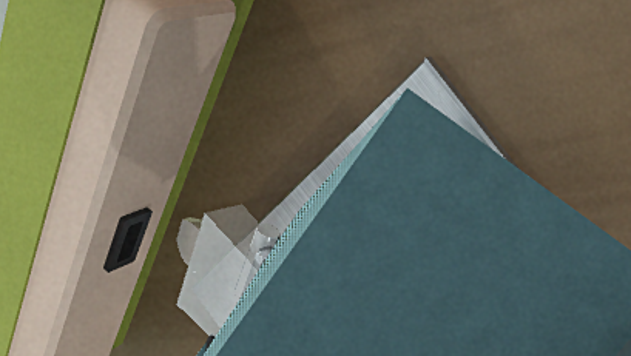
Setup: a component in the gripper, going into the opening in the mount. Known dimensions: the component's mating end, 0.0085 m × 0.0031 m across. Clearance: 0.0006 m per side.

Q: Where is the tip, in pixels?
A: (183, 229)

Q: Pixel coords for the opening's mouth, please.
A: (129, 242)

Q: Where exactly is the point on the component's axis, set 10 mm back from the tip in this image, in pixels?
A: (214, 261)

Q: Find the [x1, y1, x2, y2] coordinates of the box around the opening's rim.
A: [116, 220, 144, 263]

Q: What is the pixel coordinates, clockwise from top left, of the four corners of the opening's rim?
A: (129, 226), (144, 220), (130, 257), (116, 263)

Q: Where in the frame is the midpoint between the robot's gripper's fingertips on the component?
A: (257, 297)

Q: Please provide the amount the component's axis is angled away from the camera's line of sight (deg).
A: 54.8

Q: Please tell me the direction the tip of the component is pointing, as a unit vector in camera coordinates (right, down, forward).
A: [-0.61, -0.63, 0.48]

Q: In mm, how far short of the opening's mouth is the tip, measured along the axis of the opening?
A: 10.2 mm

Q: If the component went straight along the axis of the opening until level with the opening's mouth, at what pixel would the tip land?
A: (145, 198)

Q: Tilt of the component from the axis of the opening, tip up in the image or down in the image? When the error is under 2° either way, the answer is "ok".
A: Up

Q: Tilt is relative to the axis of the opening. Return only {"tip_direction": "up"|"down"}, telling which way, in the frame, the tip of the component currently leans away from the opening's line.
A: {"tip_direction": "up"}

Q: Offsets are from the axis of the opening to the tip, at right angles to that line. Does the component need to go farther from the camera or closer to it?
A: Farther from the camera, by 7.0 mm.

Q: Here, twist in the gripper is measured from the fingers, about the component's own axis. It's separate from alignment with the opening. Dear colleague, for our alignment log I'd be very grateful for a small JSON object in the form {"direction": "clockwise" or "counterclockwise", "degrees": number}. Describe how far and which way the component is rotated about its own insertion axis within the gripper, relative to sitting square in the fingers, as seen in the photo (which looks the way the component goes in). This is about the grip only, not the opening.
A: {"direction": "counterclockwise", "degrees": 28.1}

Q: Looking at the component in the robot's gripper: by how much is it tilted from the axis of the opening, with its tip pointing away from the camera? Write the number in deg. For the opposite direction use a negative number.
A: 11.2

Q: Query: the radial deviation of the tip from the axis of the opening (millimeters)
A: 11.1
